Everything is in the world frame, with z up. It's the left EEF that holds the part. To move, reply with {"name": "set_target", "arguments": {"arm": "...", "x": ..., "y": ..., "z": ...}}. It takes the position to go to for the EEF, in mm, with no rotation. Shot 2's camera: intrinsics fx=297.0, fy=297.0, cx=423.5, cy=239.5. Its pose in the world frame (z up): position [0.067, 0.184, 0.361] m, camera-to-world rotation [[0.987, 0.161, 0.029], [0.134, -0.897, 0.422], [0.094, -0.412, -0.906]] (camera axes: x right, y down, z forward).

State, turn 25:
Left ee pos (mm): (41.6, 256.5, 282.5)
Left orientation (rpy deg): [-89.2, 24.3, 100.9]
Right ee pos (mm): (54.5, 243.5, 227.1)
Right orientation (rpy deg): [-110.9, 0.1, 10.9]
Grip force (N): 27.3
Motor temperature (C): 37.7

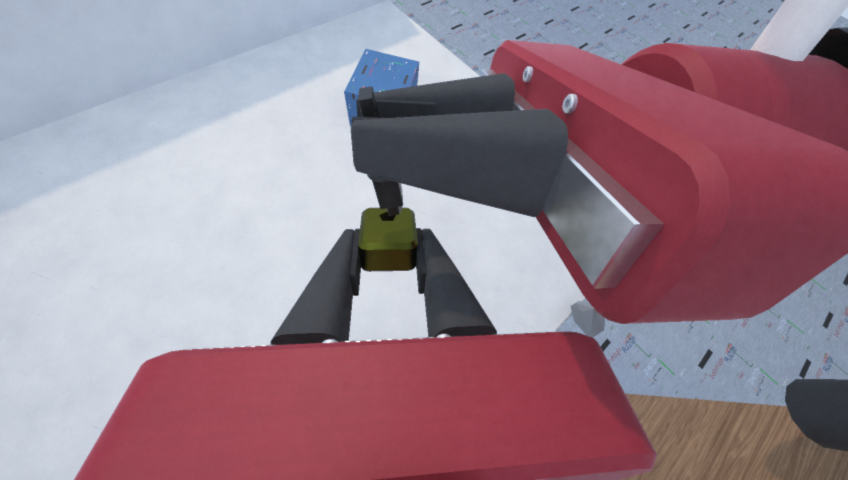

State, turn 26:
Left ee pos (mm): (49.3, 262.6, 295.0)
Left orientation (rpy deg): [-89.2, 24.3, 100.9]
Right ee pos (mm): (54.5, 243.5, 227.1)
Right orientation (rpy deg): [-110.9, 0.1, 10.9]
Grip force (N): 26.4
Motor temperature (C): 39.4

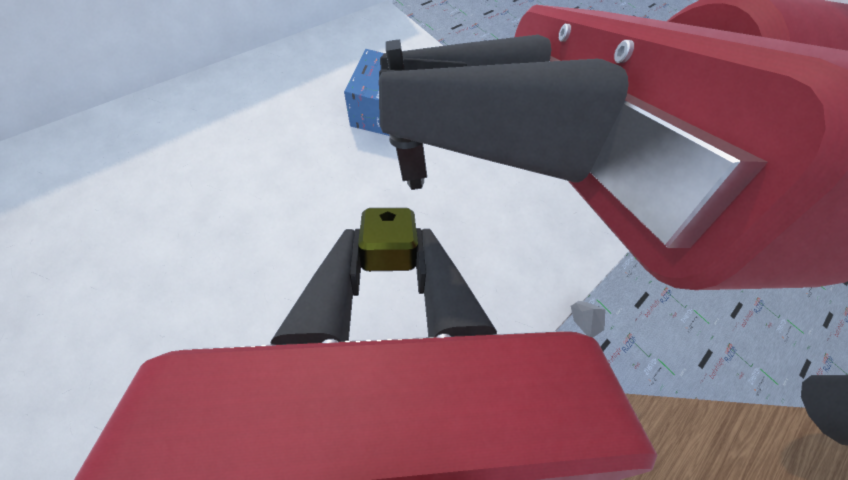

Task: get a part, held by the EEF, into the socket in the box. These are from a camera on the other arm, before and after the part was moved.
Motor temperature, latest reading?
39.4 C
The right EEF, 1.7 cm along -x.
{"name": "set_target", "arguments": {"arm": "right", "x": 37.5, "y": 243.5, "z": 227.1}}
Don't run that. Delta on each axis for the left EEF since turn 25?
(7.7, 6.1, 12.5)
